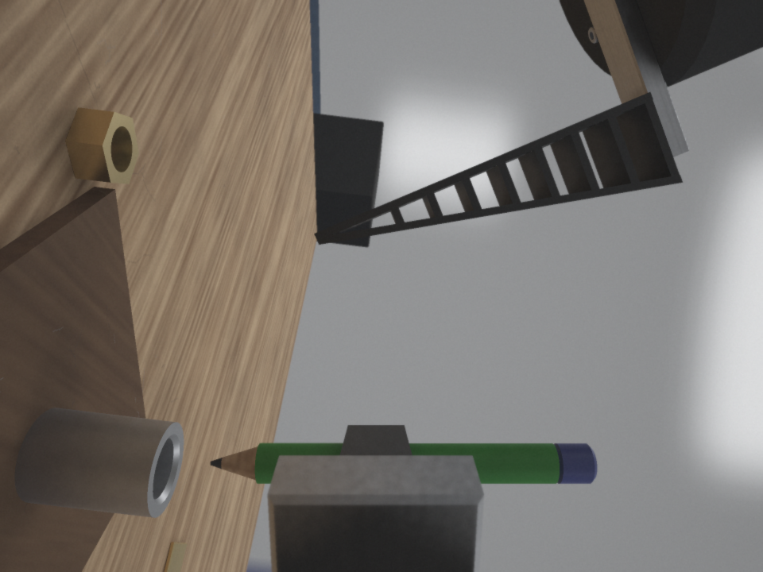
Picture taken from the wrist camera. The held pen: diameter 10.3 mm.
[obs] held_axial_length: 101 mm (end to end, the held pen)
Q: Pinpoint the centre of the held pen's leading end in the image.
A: [210, 463]

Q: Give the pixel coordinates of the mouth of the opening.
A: [167, 468]

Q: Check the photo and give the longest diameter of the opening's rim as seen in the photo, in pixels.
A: 63 px

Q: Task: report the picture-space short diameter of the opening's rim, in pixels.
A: 18 px

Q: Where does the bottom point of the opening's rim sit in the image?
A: [159, 499]

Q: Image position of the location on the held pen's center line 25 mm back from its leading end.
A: [305, 463]

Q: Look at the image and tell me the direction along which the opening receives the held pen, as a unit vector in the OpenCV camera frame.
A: [-0.99, -0.12, -0.01]

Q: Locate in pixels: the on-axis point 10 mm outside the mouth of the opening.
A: [204, 473]

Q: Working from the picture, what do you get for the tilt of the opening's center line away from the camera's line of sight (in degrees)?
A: 73 degrees

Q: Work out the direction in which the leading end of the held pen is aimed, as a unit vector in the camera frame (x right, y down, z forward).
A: [-1.00, 0.00, -0.01]

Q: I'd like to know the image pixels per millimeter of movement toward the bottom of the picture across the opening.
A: 4.1

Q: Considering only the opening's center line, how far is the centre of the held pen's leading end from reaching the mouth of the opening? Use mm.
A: 10.8 mm

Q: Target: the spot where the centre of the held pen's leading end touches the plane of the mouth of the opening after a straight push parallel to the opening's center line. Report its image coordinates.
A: [170, 458]

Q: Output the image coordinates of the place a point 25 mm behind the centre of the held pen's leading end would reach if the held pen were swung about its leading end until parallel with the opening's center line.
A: [304, 474]

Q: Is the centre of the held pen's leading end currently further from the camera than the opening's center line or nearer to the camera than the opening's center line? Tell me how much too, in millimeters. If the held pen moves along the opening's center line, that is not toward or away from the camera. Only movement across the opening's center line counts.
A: further, 0.4 mm

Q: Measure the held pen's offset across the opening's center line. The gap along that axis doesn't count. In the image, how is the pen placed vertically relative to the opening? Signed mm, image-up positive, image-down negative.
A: +2.7 mm

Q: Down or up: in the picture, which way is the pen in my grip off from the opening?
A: up
